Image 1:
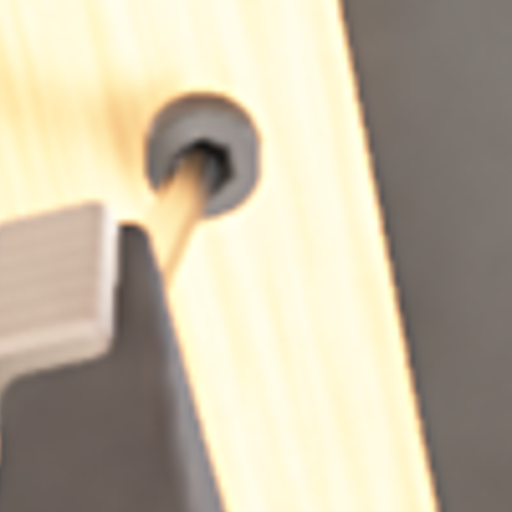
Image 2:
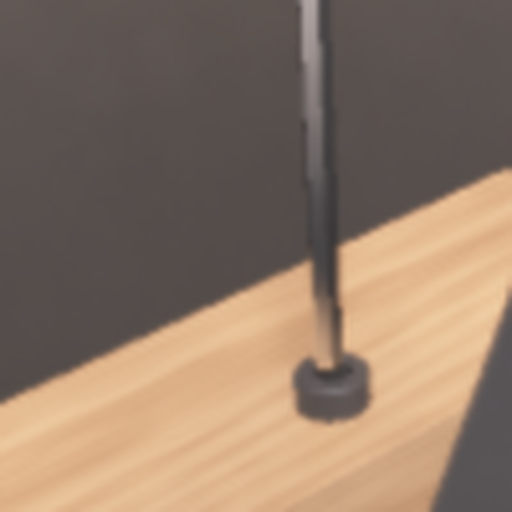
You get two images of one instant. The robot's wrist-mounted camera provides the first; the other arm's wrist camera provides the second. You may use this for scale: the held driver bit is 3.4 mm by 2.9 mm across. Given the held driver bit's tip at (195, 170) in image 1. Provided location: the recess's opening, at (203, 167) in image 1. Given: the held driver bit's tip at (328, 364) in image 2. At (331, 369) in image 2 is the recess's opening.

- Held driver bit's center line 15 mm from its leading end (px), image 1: (163, 238)
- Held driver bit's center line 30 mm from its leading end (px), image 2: (317, 96)
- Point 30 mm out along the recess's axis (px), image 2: (320, 120)
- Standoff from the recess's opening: 0.4 mm
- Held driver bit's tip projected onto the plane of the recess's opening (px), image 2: (328, 367)
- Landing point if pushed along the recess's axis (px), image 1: (195, 168)

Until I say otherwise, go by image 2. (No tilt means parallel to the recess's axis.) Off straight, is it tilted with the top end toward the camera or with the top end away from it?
Top away

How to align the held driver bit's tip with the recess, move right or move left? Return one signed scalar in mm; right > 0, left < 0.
0.3

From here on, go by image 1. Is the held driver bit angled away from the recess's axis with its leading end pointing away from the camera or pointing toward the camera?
Away

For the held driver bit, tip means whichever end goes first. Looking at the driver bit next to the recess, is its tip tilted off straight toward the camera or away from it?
Its tip is tilted off away from the camera.
